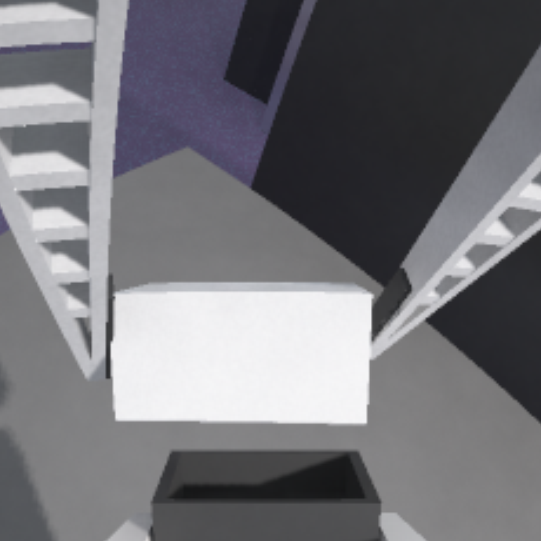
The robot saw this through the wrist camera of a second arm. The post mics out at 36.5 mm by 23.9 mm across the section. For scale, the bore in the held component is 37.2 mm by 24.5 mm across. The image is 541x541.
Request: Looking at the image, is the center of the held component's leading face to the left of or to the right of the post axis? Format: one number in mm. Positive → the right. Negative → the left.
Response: -3.5
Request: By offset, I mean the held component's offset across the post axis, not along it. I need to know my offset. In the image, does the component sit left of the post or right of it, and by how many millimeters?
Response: Left of it, 3.5 mm
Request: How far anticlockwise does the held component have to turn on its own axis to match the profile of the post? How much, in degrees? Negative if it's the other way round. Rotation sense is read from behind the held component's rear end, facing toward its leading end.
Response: 3.6
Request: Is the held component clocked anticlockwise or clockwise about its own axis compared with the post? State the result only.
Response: clockwise
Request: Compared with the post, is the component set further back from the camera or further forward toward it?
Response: Further back
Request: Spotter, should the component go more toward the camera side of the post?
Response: Yes
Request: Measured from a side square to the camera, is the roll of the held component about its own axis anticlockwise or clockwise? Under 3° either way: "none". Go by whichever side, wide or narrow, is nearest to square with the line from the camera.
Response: clockwise
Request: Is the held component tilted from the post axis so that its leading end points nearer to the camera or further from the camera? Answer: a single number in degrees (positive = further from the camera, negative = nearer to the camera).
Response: -0.9
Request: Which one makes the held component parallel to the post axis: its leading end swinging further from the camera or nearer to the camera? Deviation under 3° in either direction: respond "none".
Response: none
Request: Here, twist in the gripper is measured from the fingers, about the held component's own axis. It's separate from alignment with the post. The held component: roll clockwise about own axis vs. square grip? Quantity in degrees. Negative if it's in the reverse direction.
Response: 21.2
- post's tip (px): (265, 473)
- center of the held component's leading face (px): (245, 400)
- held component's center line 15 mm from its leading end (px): (245, 317)
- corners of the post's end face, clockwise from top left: (171, 450), (358, 450), (381, 502), (150, 502)
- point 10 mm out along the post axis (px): (265, 419)
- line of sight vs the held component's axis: 75.4°
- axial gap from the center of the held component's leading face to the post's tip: 11.4 mm
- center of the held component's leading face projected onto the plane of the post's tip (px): (246, 460)
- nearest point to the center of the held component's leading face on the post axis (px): (266, 411)
